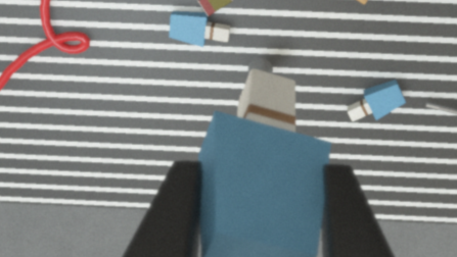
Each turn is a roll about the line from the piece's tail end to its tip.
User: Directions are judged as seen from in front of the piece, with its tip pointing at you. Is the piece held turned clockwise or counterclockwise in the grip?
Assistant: Counterclockwise
